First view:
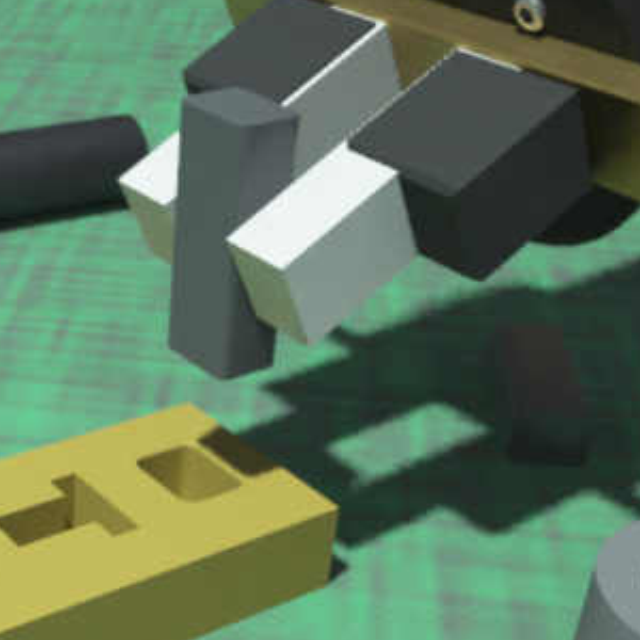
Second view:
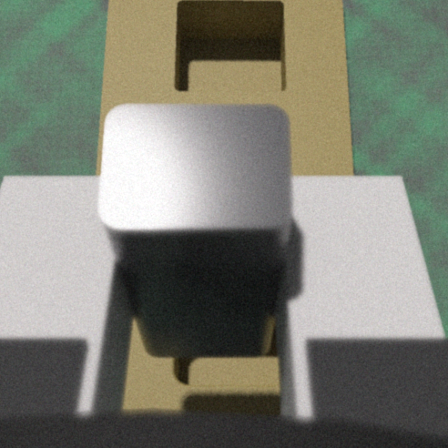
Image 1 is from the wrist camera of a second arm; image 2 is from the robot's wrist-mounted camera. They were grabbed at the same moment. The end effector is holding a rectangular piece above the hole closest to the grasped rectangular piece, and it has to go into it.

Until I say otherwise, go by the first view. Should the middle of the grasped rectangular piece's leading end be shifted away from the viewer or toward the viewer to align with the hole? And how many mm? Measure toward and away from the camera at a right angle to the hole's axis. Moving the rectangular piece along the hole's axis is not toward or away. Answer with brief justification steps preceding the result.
The first view: bottom at (220, 354), hole at (188, 472)
The second view: bottom at (207, 312), hole at (229, 343)
Let g be the gap along the axis, d the offset away from the first view's camera, and s the offset to the right in the first view
s ≈ 3.4 mm
In the first view it looks 18.2 mm out along the axis: 0.86 g + 0.52 d = 18.2
In the second view it looks -2.7 mm across the axis (right is positive): 0.78 d - 0.62 s = -2.7
Solving: g = 21.6 mm, d = -0.8 mm
Answer: away, 0.8 mm

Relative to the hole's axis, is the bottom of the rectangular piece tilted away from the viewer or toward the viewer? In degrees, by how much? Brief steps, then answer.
Bottom at (220, 354)
30 mm back along its center line: (235, 161)
If it were straight, that would be at (236, 161)
The difference has a component of 0.3 px toward the viewer
At about 2.4 px/mm, that's 0.3 / 2.4 = 0.1 mm
Its upper end leans asin(0.1 / 30) = 0° that way
Answer: 0 deg

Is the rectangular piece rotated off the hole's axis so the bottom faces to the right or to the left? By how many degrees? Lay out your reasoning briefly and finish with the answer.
Bottom at (220, 354)
30 mm back along its center line: (235, 161)
If it were straight, that would be at (236, 161)
The difference has a component of 1.1 px to the left
At about 7.16 px/mm, that's 1.1 / 7.16 = 0.2 mm
Its upper end leans asin(0.2 / 30) = 0° that way
Answer: 0 deg
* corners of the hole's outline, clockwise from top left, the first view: (131, 460), (189, 442), (247, 484), (188, 504)
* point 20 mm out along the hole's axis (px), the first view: (197, 361)
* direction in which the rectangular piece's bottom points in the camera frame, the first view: [-0.02, 0.82, 0.58]
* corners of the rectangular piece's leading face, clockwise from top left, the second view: (146, 268), (268, 268), (270, 357), (142, 357)
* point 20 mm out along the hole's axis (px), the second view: (230, 299)
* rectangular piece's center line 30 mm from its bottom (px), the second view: (199, 205)
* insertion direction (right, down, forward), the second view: [0.00, 0.41, 0.91]
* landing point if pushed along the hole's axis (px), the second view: (210, 358)
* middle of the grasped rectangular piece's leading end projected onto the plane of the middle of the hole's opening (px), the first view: (209, 476)

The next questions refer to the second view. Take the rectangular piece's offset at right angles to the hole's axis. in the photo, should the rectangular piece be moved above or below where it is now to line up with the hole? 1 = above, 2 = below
1

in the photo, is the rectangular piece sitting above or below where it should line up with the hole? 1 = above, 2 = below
2
